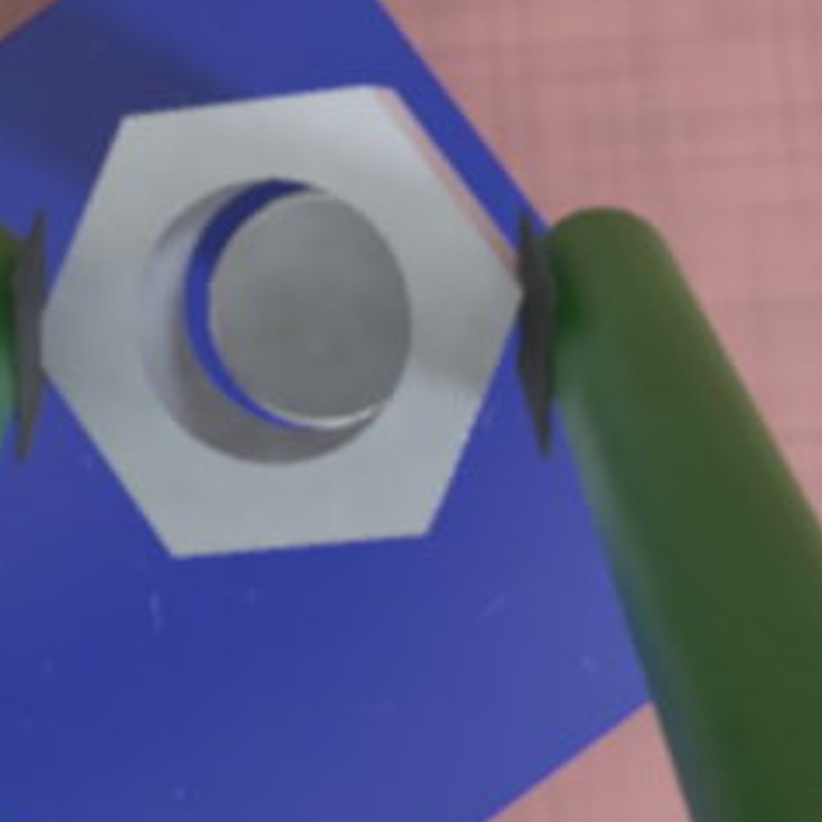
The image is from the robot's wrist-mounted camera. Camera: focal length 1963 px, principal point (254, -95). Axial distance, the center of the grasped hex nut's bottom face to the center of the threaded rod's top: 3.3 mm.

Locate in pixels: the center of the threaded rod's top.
(323, 309)
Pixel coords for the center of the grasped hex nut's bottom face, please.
(306, 299)
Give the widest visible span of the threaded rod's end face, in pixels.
221 px
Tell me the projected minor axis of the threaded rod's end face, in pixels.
215 px
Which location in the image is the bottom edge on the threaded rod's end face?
(324, 420)
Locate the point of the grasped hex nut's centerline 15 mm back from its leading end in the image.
(275, 317)
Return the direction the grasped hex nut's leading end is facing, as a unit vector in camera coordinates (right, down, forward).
[0.18, 0.11, 0.98]
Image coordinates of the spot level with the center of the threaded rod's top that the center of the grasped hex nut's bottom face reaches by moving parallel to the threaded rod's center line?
(308, 297)
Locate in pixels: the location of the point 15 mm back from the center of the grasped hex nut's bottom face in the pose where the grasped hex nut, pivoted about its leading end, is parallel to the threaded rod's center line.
(293, 314)
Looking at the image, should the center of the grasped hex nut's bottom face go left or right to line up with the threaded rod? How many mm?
Right, 1.2 mm
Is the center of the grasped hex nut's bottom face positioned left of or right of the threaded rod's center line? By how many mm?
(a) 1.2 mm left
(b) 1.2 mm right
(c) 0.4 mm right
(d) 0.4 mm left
a
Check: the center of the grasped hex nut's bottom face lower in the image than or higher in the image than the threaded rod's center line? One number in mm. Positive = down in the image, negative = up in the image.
-1.0
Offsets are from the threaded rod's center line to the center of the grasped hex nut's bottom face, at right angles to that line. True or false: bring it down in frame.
True
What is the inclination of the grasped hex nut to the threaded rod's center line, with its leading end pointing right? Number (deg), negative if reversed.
5
